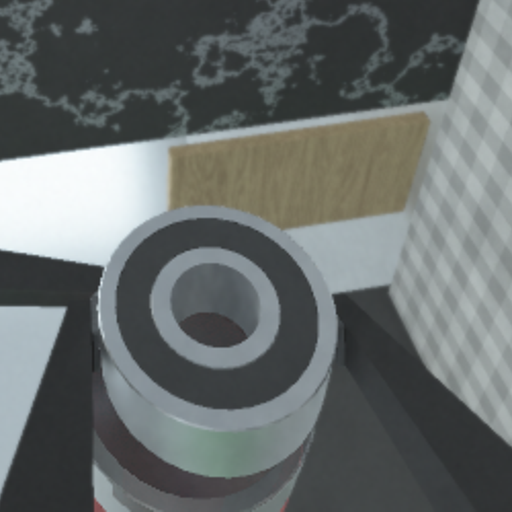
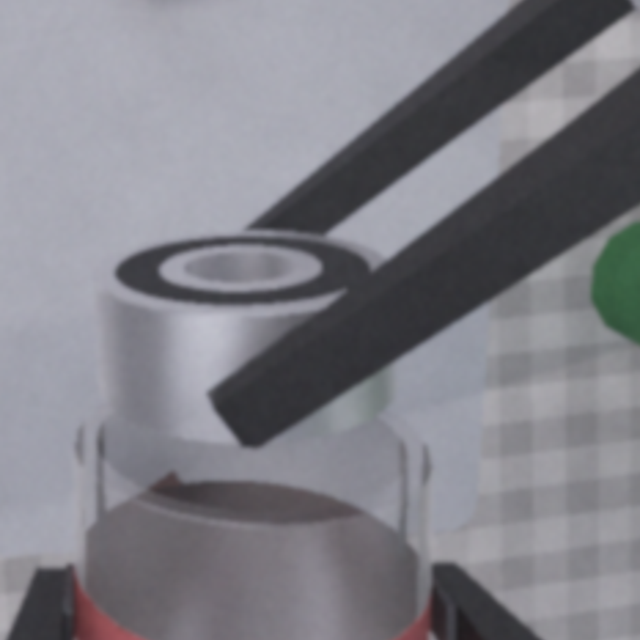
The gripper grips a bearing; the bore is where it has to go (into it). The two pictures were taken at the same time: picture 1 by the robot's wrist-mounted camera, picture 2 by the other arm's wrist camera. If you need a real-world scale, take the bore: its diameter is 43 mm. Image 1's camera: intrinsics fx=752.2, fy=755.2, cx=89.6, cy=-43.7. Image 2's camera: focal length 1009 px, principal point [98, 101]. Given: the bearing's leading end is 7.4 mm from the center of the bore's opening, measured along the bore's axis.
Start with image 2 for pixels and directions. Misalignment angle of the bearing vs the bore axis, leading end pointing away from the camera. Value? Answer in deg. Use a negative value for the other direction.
+2

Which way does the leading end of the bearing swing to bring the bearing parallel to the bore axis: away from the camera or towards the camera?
Towards

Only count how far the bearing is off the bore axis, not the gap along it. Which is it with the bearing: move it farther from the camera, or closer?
Move it closer to the camera, 3.6 mm.

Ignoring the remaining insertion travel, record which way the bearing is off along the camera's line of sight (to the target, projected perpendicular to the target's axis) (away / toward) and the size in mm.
Away, 3.6 mm

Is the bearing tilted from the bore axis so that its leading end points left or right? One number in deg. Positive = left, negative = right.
-3

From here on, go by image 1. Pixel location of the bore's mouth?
[189, 370]

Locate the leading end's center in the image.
[210, 352]

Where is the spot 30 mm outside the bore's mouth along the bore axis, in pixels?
[200, 289]

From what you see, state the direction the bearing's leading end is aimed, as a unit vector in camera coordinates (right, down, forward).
[0.04, 0.82, 0.56]

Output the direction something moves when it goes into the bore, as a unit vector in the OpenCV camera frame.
[0.01, 0.80, 0.61]

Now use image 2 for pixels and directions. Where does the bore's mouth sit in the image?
[248, 438]

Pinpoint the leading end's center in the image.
[244, 378]

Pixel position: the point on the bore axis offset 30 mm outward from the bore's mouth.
[249, 228]

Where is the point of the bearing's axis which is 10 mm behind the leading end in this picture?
[242, 310]

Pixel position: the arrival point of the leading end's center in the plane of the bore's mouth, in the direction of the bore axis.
[244, 428]

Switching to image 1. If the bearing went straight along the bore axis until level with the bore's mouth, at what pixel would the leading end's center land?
[207, 370]
